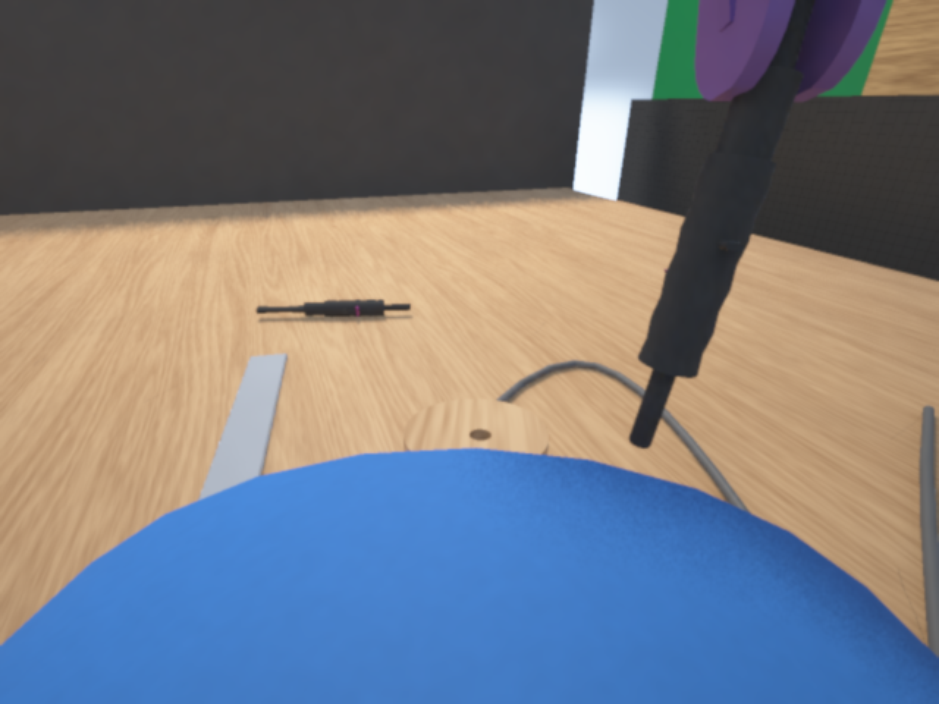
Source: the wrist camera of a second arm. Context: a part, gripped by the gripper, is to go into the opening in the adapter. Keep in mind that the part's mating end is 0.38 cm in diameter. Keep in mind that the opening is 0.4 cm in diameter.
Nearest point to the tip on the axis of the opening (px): [480, 432]
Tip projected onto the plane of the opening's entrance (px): [638, 445]
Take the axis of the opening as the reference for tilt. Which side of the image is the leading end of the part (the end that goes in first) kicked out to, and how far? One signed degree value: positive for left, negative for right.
9.6°
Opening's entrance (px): [480, 434]
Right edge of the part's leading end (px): [648, 446]
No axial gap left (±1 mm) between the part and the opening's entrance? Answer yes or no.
Yes
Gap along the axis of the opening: 0.4 mm
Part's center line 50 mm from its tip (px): [751, 129]
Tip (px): [639, 443]
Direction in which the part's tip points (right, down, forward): [-0.18, 0.92, 0.35]
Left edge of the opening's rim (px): [469, 433]
